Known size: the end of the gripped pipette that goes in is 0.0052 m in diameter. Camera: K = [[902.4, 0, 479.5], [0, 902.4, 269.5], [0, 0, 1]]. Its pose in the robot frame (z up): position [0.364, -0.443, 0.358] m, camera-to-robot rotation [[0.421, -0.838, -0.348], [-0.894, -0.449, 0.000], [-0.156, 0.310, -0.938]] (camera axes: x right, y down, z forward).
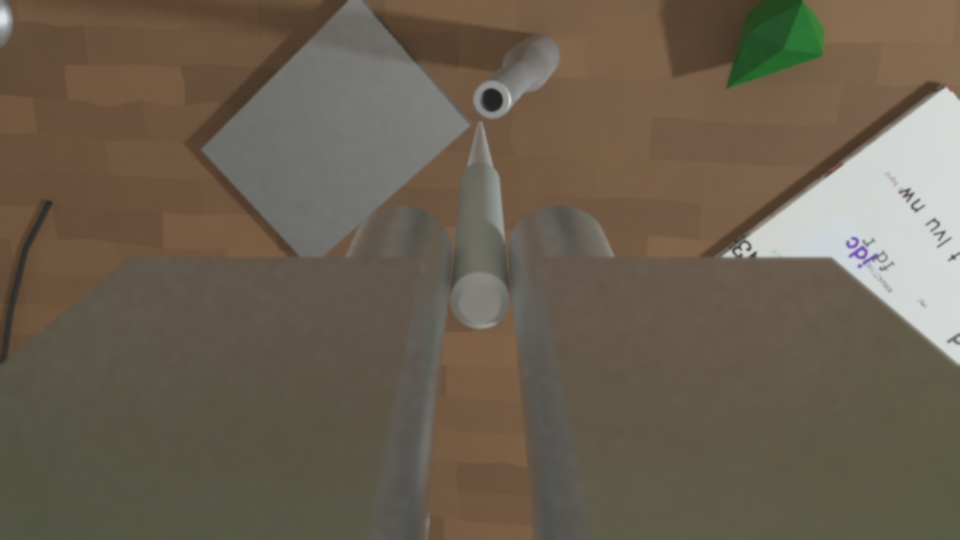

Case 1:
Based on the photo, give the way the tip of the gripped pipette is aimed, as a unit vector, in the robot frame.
[-0.06, 0.15, -0.99]
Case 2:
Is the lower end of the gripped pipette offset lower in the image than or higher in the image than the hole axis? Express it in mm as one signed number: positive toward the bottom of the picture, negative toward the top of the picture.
0
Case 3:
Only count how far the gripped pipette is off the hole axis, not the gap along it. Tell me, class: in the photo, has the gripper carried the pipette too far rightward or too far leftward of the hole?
It has carried it too far rightward.
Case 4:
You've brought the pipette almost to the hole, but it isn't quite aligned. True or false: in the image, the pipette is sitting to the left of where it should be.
False
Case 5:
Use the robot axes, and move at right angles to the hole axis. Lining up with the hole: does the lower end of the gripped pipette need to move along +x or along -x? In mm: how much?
1 mm -x
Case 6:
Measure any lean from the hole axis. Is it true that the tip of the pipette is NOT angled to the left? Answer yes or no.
no
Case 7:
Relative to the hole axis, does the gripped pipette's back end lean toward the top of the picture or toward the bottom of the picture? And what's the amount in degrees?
1 degree down
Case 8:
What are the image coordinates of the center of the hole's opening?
(491, 100)
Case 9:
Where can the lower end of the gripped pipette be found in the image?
(479, 123)
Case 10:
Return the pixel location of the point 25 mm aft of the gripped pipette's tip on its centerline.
(479, 145)
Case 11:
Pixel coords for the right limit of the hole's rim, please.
(503, 100)
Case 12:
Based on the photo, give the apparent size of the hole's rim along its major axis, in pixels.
24
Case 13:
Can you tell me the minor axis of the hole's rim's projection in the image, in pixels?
23
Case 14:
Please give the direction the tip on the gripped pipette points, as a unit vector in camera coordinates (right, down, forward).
[0.00, -0.32, 0.95]
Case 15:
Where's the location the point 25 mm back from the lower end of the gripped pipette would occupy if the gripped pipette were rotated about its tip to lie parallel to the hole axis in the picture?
(459, 144)
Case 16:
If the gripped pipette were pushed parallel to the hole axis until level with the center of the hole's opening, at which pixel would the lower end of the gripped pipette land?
(501, 101)
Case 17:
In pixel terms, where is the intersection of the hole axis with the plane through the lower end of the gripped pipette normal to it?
(468, 121)
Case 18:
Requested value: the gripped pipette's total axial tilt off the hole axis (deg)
9
